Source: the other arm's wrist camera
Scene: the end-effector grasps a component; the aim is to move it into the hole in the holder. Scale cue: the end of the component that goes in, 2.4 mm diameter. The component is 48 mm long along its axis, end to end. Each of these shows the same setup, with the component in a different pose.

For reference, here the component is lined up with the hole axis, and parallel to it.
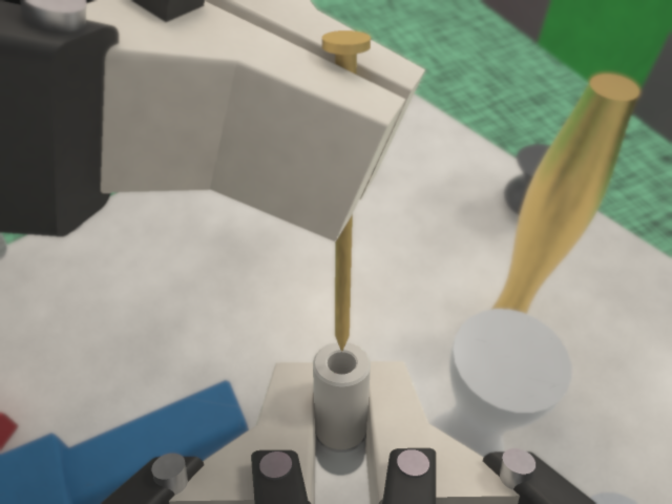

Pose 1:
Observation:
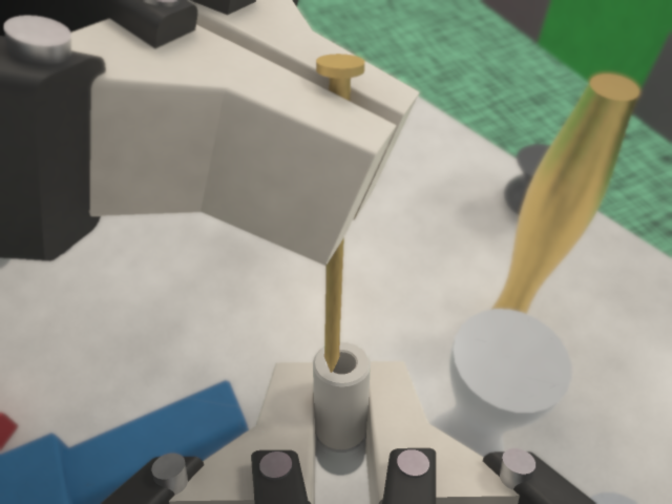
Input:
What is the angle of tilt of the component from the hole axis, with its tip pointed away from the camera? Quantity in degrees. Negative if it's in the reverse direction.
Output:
-1.5

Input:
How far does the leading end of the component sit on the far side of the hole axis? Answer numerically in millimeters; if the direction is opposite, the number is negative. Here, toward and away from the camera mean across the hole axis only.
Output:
-2.8
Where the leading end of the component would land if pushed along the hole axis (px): [331, 375]
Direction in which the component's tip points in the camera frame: [-0.03, 0.81, 0.59]

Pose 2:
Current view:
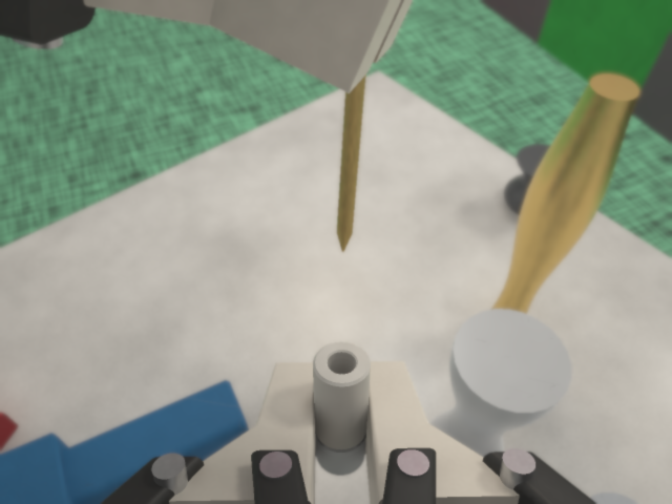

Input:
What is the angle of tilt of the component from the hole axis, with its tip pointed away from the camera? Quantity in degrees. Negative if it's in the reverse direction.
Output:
1.3

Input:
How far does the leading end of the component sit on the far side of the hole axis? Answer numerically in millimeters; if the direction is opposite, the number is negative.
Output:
4.4
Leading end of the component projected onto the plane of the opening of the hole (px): [341, 341]
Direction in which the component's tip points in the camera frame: [-0.05, 0.78, 0.62]

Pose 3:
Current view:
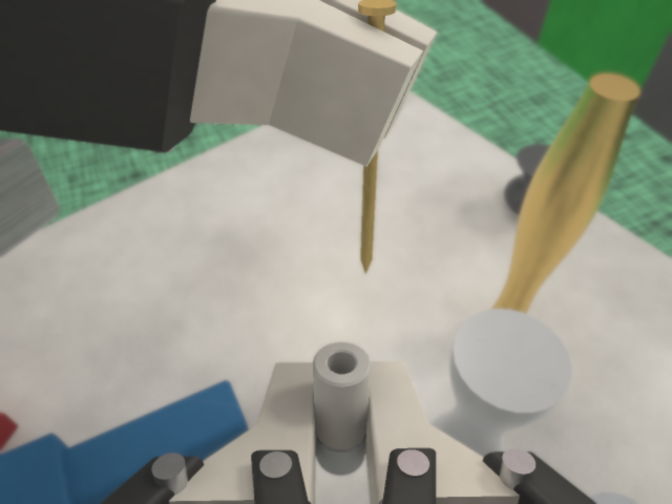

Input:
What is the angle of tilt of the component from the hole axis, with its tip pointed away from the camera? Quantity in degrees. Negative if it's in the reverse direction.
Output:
0.6

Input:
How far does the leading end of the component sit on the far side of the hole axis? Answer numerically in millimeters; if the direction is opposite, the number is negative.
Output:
20.9
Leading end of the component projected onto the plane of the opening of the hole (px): [365, 279]
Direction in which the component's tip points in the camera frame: [0.00, 0.79, 0.61]

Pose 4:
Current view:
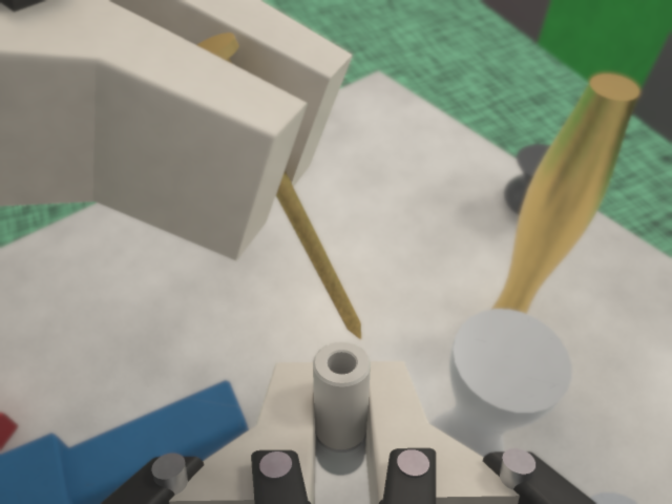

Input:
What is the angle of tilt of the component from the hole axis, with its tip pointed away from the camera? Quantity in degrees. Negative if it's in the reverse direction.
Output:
6.6

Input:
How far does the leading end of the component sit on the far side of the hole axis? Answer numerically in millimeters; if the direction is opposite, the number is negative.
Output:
-0.8
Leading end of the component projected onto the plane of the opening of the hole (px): [359, 366]
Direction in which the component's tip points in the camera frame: [0.33, 0.69, 0.64]
